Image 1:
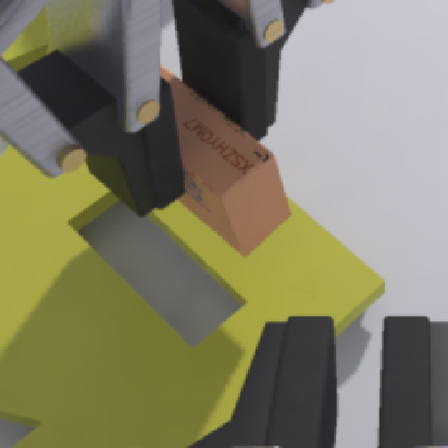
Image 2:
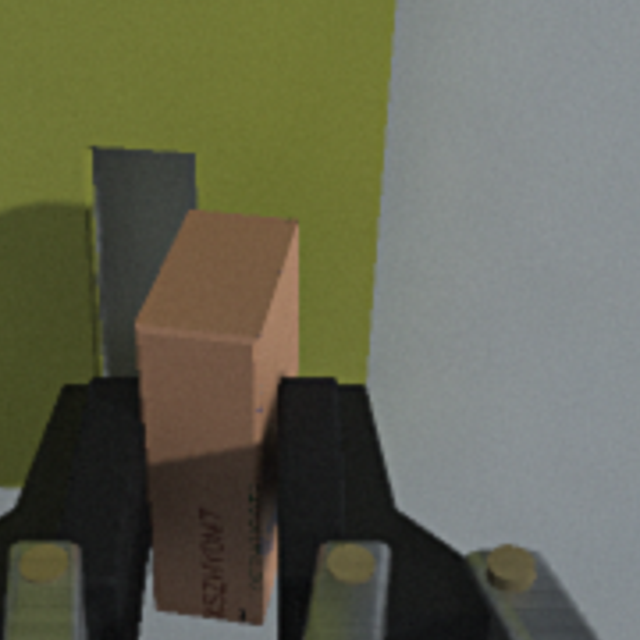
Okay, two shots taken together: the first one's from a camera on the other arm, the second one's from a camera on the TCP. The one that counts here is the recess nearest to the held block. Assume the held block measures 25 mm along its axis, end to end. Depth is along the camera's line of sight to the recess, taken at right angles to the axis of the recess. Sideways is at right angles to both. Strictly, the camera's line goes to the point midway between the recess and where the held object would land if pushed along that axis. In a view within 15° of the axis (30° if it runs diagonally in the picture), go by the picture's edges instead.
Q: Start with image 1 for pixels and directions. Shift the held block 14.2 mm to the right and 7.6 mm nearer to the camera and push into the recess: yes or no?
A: No. That move goes the wrong way. Tilt the held block's tail end 5° to the right and 2° further from the camera, pivoting on its leading end. Shift the held block 14.2 mm to the left and 7.6 mm nearer to the camera. Then guide it straight in.
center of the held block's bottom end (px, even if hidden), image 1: [201, 180]
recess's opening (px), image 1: [155, 261]
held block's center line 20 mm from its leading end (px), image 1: [179, 129]
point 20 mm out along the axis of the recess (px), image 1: [137, 211]
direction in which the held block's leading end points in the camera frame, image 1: [0.04, 0.53, 0.85]
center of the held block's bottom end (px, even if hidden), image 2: [247, 353]
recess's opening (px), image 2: [143, 289]
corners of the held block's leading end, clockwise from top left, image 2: [195, 211], [294, 220], [293, 481], [205, 469]
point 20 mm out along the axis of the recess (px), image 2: [114, 379]
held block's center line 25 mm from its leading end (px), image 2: [201, 487]
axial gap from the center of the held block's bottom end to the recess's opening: 13.9 mm
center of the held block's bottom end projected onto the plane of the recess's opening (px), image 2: [258, 292]
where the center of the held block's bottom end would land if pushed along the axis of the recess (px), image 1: [209, 215]
